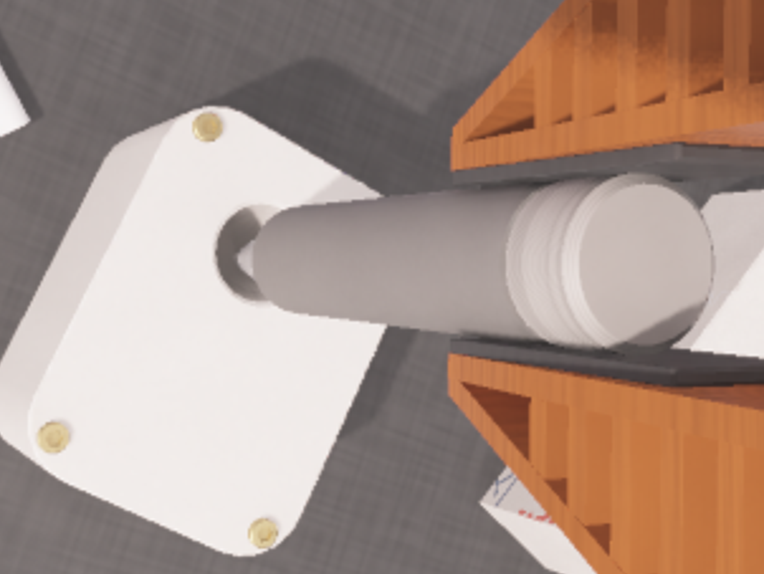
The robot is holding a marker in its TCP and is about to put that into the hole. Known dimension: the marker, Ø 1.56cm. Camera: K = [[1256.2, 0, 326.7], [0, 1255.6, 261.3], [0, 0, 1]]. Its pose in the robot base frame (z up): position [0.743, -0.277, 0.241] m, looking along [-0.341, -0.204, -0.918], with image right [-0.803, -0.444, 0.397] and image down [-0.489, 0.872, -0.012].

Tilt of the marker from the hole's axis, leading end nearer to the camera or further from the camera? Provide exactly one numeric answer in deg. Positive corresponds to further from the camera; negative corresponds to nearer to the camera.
1
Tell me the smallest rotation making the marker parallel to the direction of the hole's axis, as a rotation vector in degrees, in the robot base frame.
[2, -1, 0]
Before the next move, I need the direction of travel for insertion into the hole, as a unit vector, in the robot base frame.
[0.00, 0.00, -1.00]
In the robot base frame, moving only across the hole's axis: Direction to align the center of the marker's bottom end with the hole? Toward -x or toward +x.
-x
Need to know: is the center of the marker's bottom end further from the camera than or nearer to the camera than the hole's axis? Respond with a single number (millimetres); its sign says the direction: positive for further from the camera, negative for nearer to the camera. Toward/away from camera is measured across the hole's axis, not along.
-5.9
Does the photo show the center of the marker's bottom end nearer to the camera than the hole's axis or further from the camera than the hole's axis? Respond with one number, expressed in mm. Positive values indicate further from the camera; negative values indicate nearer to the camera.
-5.9
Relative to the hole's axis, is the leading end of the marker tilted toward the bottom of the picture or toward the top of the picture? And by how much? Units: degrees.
Up, 1 degree
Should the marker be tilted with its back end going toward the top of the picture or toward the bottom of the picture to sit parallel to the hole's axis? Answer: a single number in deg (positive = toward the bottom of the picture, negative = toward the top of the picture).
-1
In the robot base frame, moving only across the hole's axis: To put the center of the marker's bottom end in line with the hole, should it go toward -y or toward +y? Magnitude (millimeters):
-y, 3.8 mm
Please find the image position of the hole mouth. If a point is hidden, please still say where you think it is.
(264, 252)
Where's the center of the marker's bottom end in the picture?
(236, 258)
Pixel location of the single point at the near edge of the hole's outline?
(217, 255)
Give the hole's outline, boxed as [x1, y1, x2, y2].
[217, 203, 309, 302]
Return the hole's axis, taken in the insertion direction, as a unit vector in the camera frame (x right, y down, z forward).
[-0.40, 0.01, 0.92]
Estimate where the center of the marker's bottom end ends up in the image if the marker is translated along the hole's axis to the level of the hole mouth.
(231, 259)
